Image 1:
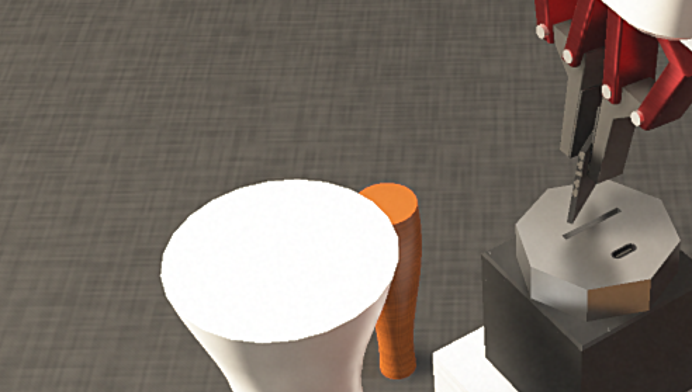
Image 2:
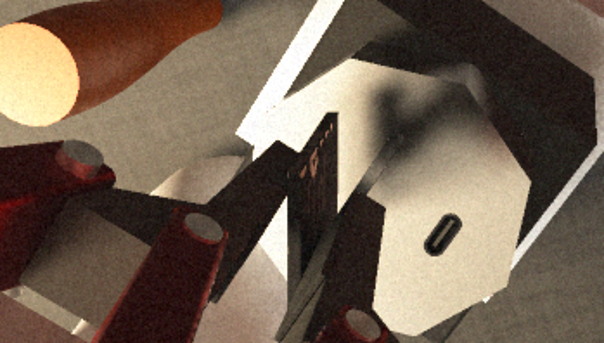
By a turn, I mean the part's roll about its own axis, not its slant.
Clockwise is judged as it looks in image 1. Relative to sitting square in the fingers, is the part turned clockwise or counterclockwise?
Counterclockwise
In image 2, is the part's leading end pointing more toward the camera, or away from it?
Away
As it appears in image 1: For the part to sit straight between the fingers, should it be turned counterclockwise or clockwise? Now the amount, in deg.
32° clockwise
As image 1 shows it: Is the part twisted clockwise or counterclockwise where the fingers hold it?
Counterclockwise
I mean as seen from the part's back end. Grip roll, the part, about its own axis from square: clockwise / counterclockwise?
Counterclockwise
